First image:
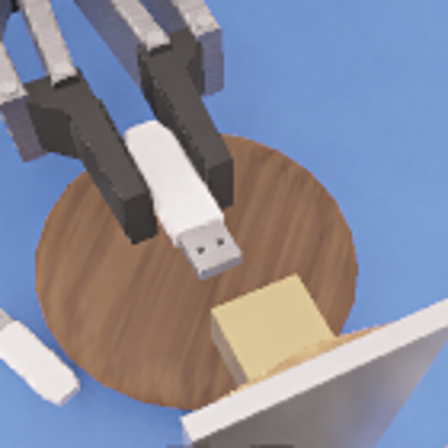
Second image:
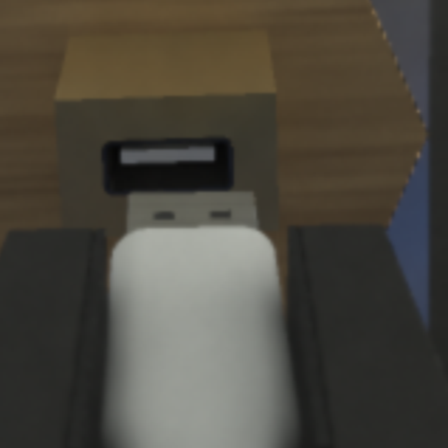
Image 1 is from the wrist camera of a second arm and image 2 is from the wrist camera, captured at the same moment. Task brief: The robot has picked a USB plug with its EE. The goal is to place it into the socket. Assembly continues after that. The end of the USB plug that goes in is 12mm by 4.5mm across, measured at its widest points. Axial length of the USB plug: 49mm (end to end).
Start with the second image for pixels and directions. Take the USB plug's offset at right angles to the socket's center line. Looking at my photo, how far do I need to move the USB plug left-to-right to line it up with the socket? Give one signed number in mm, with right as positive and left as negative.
-2.4 mm
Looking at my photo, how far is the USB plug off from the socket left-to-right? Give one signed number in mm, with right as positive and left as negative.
+2.4 mm
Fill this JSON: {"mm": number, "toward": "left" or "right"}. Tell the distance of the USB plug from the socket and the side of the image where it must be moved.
{"mm": 2.4, "toward": "left"}
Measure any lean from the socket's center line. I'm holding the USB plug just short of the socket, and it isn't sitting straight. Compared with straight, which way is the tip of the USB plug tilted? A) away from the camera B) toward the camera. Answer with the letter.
B
